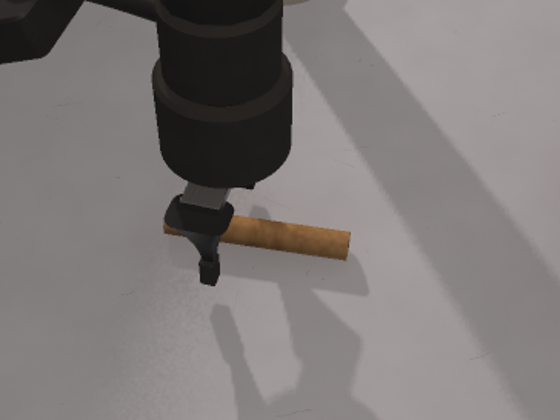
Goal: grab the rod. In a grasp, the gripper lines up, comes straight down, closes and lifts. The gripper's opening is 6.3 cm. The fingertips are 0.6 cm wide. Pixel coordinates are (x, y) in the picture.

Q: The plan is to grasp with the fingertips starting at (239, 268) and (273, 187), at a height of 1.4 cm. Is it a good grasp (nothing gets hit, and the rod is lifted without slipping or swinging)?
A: No
